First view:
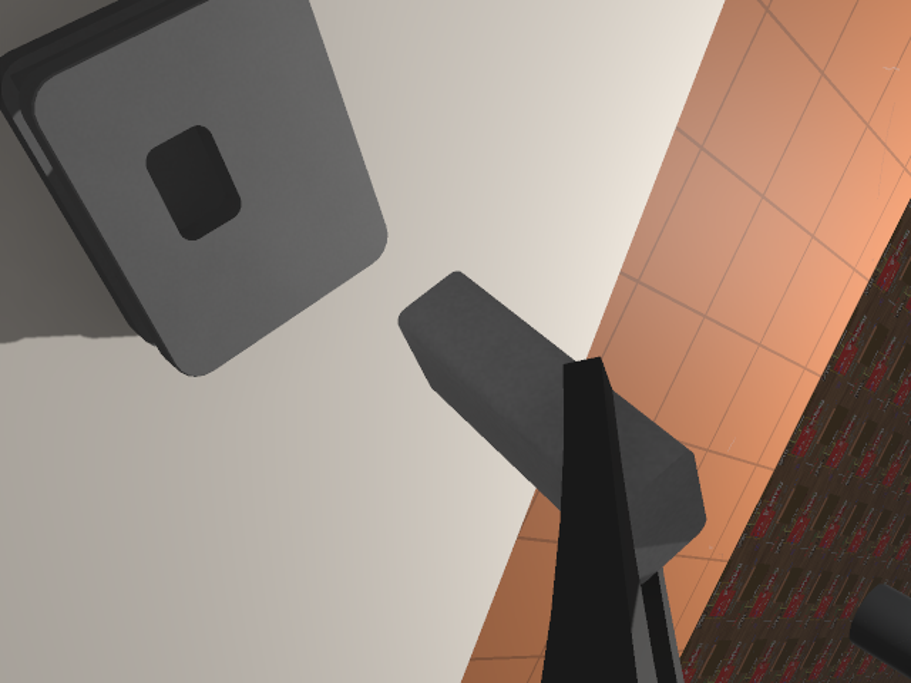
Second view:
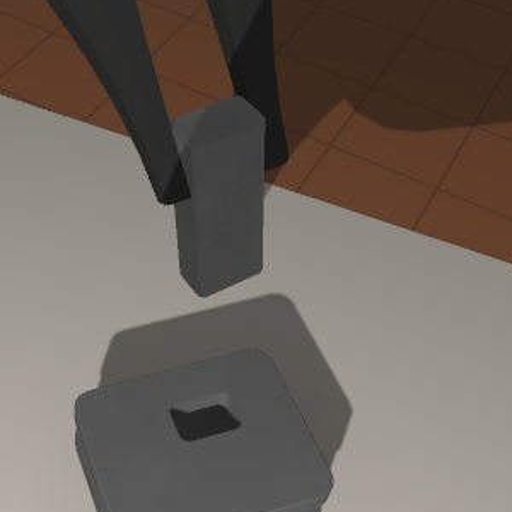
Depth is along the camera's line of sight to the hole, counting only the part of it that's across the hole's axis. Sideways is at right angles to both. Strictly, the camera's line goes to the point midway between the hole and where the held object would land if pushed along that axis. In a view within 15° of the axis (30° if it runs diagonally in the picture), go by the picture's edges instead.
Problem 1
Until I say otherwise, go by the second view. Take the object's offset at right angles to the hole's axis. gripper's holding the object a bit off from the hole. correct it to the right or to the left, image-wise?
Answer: to the right

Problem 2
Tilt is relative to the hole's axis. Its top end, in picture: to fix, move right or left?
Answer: right

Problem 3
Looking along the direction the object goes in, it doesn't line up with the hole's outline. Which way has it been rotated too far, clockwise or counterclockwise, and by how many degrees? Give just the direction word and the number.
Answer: counterclockwise 9

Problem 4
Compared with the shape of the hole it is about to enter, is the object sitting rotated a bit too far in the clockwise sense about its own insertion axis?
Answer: No

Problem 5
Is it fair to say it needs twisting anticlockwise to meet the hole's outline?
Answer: No

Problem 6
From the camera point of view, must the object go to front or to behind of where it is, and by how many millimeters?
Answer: To behind, 4 mm

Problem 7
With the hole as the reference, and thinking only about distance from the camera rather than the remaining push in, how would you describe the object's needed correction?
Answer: Further from the camera

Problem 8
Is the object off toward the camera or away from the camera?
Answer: toward the camera

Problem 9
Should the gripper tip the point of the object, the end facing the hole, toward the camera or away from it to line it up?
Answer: Away from it
